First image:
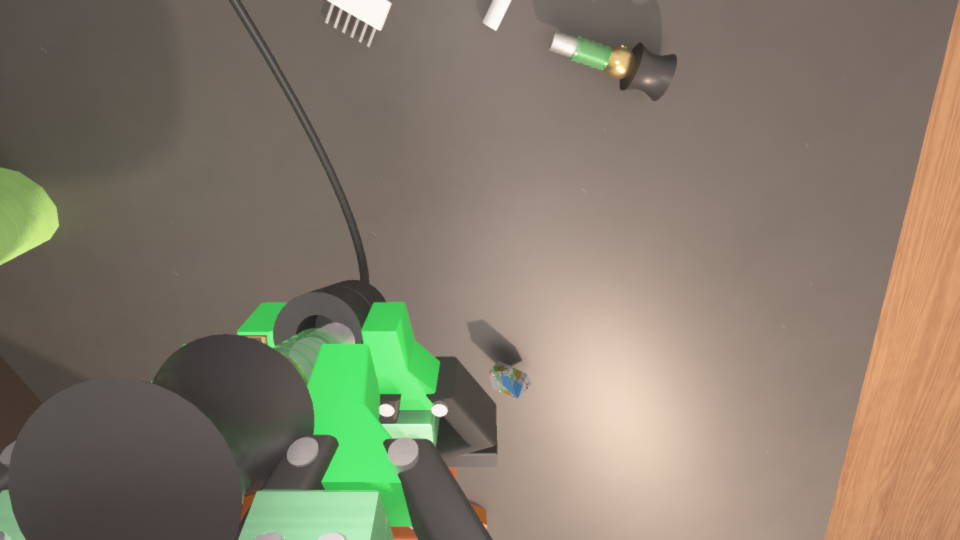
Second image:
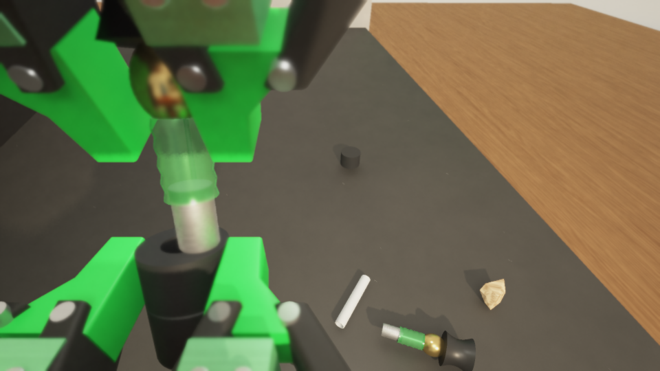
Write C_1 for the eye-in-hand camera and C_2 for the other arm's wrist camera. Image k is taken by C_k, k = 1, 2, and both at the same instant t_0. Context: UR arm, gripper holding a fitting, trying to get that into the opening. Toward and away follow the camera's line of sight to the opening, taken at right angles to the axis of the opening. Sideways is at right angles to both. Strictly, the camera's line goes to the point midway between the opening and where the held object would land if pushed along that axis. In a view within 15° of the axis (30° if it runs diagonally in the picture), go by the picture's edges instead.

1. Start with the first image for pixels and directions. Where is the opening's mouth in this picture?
[317, 336]
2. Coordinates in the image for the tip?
[336, 341]
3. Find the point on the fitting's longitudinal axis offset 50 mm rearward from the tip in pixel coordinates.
[230, 417]
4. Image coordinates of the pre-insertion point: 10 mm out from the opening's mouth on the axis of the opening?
[302, 345]
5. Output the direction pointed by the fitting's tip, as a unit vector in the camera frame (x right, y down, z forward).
[0.02, -0.10, 0.99]
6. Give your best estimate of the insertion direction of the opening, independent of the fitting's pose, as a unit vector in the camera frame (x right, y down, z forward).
[0.01, -0.09, 1.00]
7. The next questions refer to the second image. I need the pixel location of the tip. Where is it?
[200, 244]
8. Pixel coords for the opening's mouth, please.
[183, 242]
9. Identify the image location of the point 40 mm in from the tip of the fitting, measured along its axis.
[175, 91]
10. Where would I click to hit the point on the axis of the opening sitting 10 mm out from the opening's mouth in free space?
[178, 209]
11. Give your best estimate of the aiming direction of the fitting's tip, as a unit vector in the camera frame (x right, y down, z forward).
[0.01, 0.94, 0.33]
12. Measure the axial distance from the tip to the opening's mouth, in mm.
0.2 mm
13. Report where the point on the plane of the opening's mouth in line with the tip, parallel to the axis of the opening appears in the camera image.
[200, 245]
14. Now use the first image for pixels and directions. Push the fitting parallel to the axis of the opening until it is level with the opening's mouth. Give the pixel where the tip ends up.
[336, 341]
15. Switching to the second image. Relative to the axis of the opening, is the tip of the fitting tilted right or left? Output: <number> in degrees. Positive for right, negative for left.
1
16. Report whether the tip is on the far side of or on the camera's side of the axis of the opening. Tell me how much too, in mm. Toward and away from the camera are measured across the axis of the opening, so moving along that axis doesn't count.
camera's side, 3.4 mm
